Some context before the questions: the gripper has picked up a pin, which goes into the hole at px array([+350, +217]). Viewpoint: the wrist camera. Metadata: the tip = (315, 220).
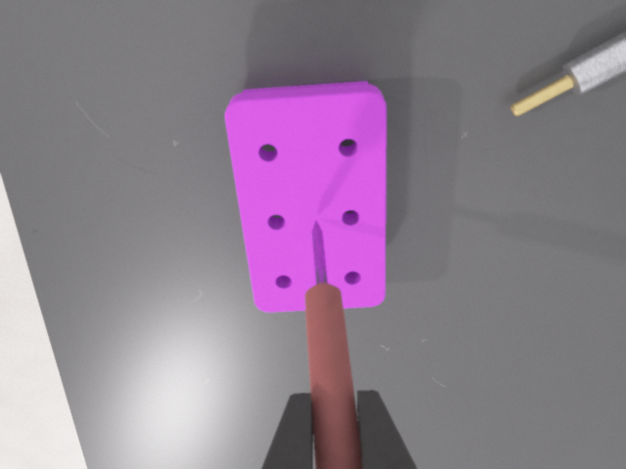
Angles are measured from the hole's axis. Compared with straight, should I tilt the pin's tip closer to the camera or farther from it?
Farther from the camera.
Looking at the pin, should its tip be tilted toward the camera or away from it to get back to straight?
away
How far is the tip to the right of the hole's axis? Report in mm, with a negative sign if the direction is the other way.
-10.7
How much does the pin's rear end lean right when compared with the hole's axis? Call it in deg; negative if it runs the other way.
+2
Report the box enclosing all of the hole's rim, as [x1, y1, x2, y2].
[341, 209, 359, 225]
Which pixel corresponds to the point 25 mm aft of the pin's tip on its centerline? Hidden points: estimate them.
(322, 284)
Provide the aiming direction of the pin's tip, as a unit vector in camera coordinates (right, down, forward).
[-0.06, -0.73, 0.69]
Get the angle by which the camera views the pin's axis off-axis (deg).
45
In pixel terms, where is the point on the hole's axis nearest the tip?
(350, 219)
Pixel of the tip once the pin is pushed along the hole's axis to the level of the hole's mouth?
(315, 218)
